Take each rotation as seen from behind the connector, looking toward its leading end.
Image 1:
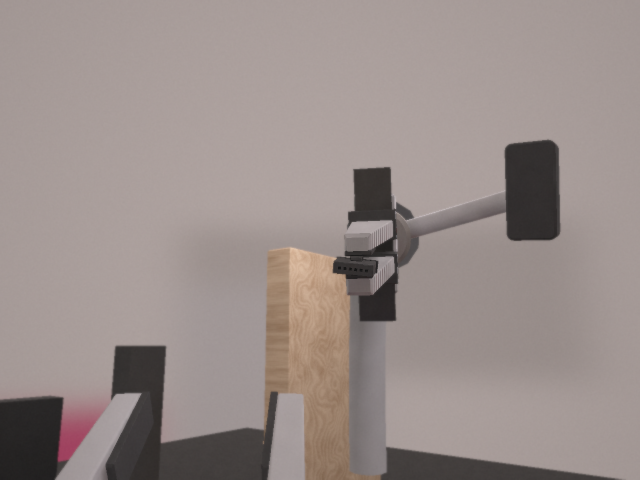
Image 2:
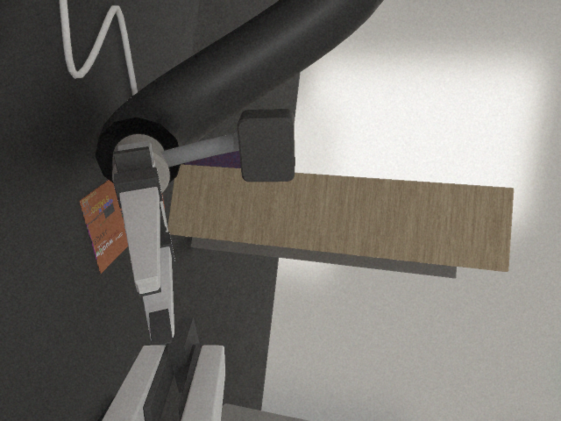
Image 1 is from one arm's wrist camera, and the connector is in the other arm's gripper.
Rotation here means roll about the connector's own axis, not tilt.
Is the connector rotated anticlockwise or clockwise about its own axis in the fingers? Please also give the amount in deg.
7 deg anticlockwise
